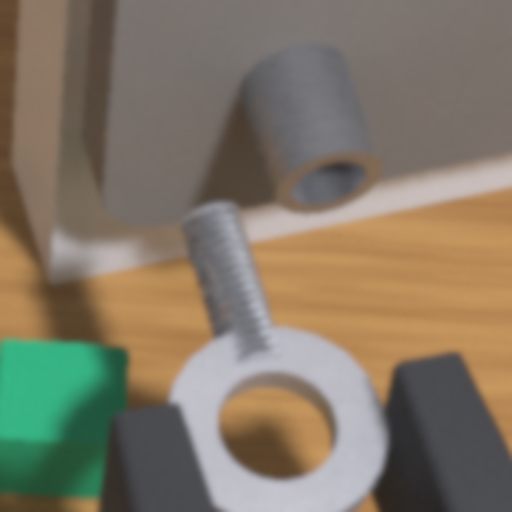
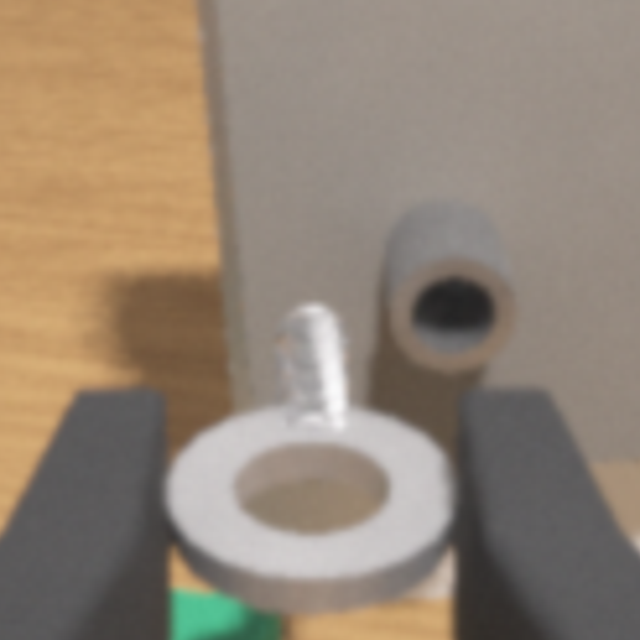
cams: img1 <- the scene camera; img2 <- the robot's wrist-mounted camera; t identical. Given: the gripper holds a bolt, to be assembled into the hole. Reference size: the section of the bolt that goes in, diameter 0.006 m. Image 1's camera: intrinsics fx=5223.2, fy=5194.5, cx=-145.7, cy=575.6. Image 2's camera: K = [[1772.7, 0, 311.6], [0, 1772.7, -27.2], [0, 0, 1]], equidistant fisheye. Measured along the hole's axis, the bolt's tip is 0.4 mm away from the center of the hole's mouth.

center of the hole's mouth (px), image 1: [329, 183]
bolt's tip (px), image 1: [209, 217]
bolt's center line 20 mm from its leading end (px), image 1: [265, 404]
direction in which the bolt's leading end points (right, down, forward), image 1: [-0.23, -0.90, 0.37]
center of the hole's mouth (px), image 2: [453, 315]
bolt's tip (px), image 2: [311, 335]
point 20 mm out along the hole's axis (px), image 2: [473, 437]
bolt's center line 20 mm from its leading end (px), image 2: [312, 480]
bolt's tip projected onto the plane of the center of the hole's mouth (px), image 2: [311, 333]
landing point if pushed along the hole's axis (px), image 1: [208, 213]
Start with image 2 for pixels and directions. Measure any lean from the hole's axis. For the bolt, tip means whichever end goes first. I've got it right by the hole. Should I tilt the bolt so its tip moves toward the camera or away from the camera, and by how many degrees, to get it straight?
Tip away from the camera, 5°
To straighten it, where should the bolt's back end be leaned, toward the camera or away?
It should be leaned toward the camera.
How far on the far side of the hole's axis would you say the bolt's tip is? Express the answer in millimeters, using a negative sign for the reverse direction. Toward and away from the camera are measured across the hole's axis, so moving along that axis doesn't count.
+1
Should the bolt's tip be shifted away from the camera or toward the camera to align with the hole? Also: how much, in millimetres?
toward, 1 mm
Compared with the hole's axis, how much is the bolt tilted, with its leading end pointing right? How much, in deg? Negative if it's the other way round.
0
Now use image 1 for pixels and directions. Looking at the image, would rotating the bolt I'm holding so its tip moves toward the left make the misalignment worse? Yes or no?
No
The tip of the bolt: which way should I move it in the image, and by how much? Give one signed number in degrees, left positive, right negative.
2°
